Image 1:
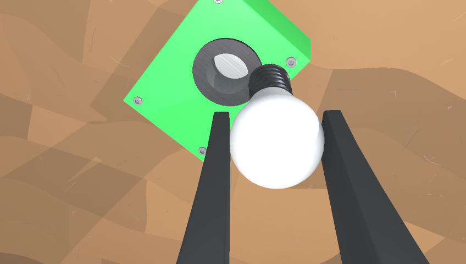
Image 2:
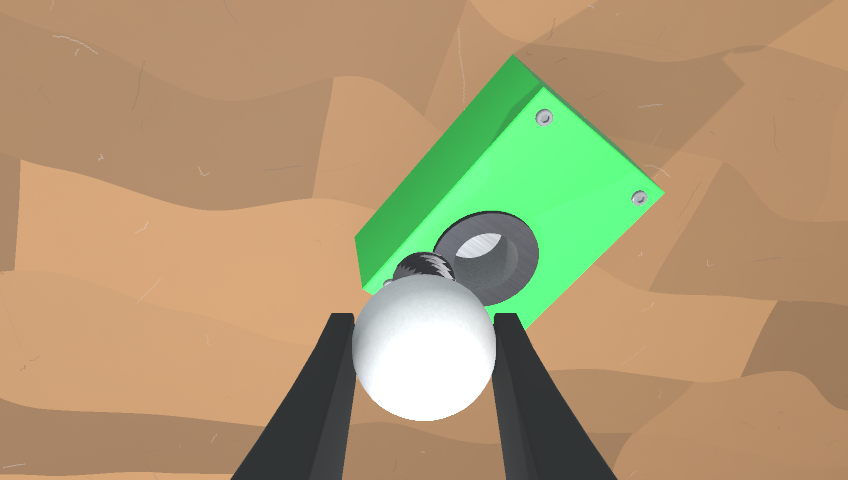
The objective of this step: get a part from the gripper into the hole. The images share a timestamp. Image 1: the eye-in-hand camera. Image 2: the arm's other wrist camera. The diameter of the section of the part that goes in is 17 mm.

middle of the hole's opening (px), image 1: (227, 74)
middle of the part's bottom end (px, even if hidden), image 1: (268, 80)
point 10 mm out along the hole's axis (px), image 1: (222, 83)
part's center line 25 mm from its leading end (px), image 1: (273, 119)
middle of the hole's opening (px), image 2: (485, 262)
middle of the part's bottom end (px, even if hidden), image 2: (424, 279)
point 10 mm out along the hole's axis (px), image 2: (494, 281)
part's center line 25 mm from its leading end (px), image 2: (424, 322)
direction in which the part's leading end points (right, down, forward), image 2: [0.00, -0.35, 0.94]
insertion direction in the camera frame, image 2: [-0.16, -0.50, 0.85]
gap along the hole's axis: 5.5 mm
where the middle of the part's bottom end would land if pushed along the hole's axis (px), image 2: (420, 268)
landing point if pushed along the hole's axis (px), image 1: (270, 75)
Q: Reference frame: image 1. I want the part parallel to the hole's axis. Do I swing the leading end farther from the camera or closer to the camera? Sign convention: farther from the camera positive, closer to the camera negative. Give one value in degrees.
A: 6.8
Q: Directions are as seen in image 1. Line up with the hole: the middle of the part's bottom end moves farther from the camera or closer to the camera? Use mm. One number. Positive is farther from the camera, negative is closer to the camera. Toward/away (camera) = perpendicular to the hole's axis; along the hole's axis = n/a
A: 5.8
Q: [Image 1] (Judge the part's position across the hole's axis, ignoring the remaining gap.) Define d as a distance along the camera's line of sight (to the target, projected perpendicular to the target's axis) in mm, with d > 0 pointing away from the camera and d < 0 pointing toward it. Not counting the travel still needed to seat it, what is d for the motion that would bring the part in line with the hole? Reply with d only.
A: 5.8
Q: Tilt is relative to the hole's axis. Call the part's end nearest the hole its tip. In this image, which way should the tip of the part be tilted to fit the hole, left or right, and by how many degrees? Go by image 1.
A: Right, 11.6 degrees
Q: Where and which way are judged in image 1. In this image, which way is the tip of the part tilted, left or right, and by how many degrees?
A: Left, 11.6 degrees
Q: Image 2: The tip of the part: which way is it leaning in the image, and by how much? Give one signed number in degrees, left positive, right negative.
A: -5.4°
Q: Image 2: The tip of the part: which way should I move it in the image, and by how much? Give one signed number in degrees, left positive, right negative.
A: 5.4°
